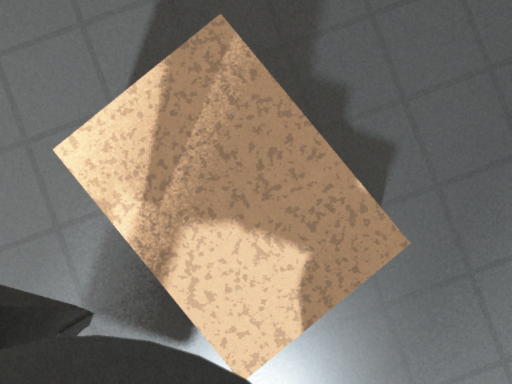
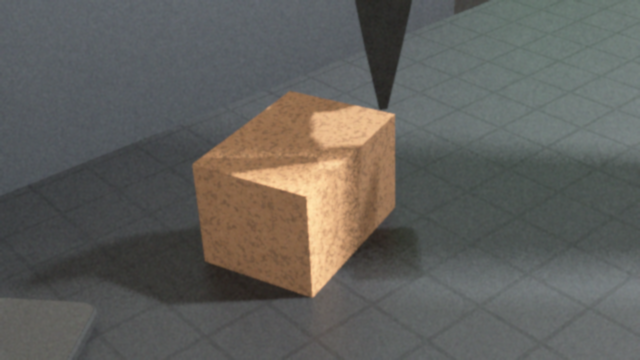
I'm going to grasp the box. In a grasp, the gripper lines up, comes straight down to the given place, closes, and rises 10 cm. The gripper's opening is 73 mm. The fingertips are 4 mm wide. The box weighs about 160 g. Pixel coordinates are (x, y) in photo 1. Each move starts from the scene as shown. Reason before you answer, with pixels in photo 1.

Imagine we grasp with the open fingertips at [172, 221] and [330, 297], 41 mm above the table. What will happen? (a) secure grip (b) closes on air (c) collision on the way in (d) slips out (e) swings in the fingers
Way in: a finger hits the box at [162, 216].
Answer: c

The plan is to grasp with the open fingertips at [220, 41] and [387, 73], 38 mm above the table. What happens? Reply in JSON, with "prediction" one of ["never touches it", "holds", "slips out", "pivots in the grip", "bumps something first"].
Way in: a finger hits the box at [212, 21].
Answer: {"prediction": "bumps something first"}
